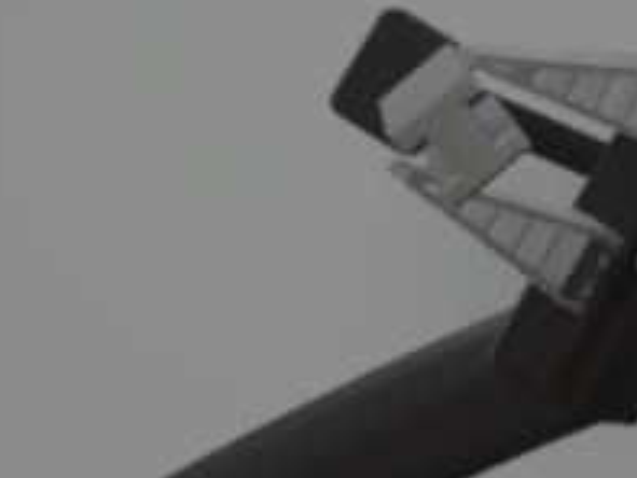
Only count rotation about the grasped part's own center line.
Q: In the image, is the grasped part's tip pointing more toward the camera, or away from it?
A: Toward
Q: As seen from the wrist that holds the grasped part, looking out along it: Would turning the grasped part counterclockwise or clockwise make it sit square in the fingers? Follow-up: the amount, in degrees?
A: 20° clockwise
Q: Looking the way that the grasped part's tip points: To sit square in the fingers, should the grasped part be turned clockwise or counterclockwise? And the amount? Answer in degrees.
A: 20° clockwise
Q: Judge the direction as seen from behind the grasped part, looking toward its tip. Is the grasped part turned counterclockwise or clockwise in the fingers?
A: Counterclockwise
